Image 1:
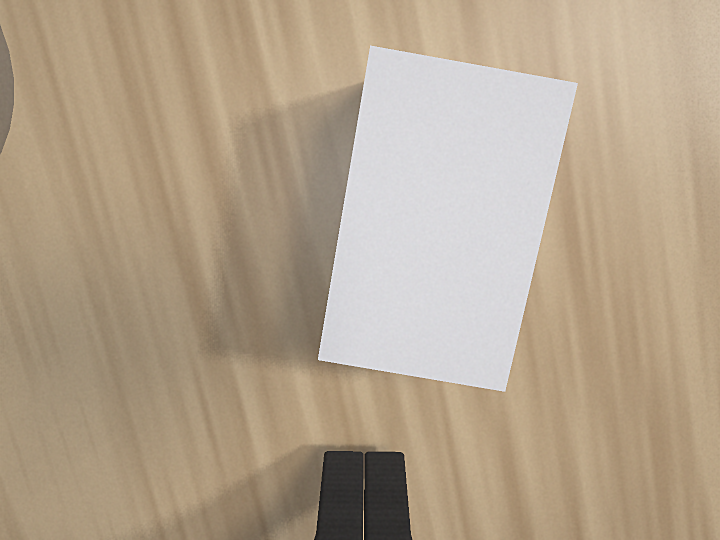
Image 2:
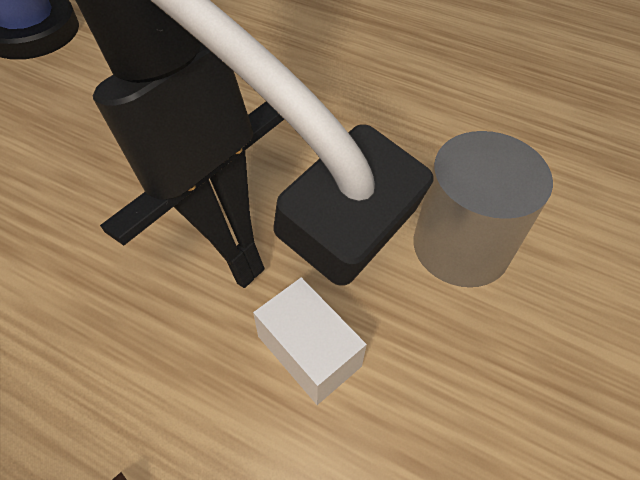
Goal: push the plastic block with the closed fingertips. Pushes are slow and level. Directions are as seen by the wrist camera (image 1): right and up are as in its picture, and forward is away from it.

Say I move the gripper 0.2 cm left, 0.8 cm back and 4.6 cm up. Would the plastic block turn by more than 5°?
Yes

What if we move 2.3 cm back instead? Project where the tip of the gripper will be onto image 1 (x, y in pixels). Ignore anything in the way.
(364, 501)

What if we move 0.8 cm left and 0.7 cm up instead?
(333, 437)
